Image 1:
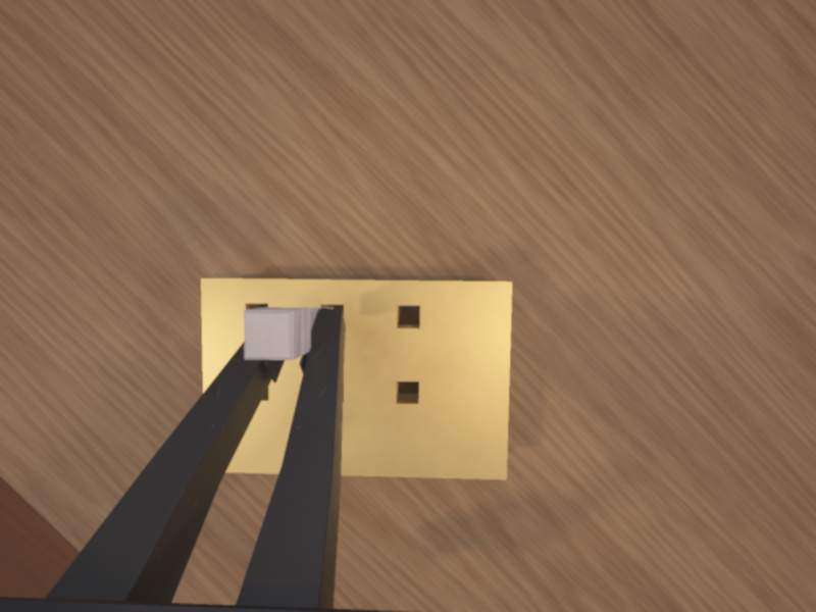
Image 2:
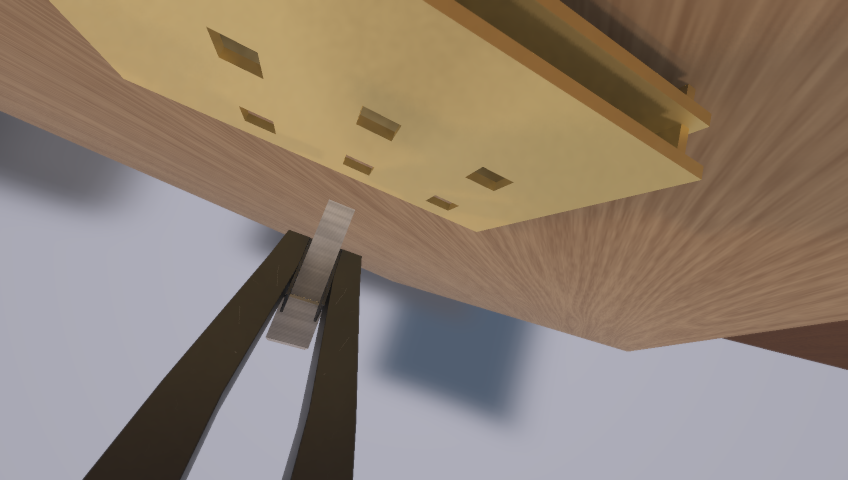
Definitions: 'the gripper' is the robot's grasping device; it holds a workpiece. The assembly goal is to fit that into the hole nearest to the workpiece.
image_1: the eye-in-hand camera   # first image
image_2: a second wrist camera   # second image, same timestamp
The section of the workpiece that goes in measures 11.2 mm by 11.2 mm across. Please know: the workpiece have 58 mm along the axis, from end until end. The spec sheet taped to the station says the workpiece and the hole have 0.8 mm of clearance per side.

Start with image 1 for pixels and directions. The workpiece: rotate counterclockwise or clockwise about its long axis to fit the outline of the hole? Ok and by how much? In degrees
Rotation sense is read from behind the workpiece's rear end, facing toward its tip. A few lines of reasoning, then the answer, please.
Across its tip, its midline runs from (322, 307) to (322, 330)
Matched to the hole, that would run from (322, 307) to (322, 330)
So it's rolled about 0°
Answer: 0 degrees
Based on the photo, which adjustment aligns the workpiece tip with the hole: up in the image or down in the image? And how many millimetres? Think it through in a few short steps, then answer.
Tip at (322, 318), hole at (332, 315)
Gap along the axis ≈ 20.3 mm
Pushed straight in, it lands at (332, 315)
Its miss has a component of 0.1 px up in the image
Scale that way ≈ 1.79 px/mm
Offset = 0.1 / 1.79 = 0.1 mm
Answer: 0.1 mm down
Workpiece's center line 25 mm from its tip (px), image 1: (304, 324)
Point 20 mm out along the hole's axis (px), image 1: (321, 319)
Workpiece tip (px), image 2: (340, 207)
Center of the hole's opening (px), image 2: (358, 165)
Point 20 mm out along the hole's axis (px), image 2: (341, 206)
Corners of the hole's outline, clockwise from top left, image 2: (345, 154), (374, 167), (369, 175), (342, 164)
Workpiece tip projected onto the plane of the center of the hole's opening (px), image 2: (357, 165)
